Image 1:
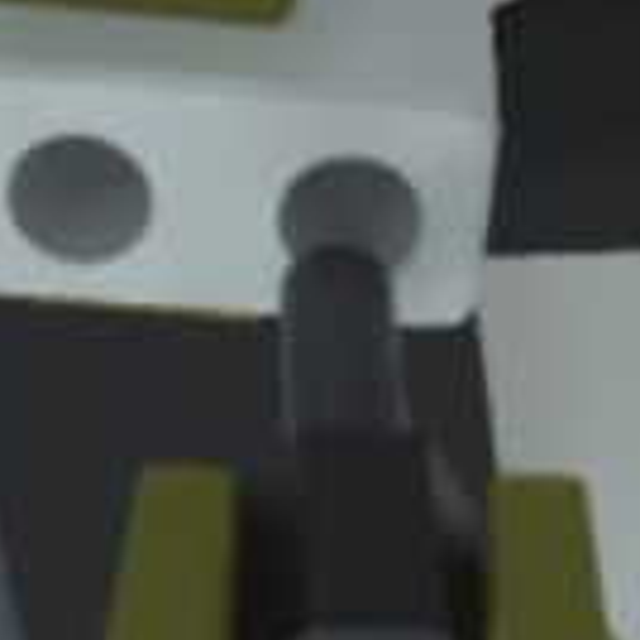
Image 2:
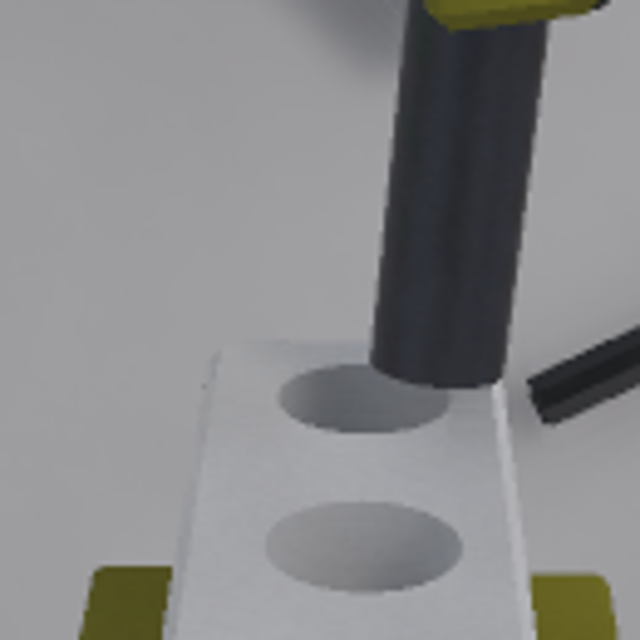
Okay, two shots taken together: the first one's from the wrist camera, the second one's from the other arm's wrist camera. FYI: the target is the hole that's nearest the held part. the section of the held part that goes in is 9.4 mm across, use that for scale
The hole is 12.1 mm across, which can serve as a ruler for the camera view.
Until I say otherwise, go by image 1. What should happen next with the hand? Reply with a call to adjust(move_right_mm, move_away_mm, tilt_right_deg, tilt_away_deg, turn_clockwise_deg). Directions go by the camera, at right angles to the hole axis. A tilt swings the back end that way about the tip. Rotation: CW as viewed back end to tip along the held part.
adjust(0.9, -5.0, -4, -5, 0)
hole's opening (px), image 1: [350, 221]
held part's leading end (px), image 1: [336, 291]
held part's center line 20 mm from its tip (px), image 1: [348, 452]
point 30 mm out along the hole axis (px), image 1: [342, 438]
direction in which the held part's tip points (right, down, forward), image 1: [-0.03, -0.65, 0.76]
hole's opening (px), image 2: [364, 398]
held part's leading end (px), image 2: [436, 366]
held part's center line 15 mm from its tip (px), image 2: [462, 152]
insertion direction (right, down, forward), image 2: [-0.01, 0.89, 0.46]
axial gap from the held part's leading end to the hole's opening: 2.8 mm
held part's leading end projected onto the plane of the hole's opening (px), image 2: [435, 403]
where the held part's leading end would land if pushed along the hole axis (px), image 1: [337, 273]
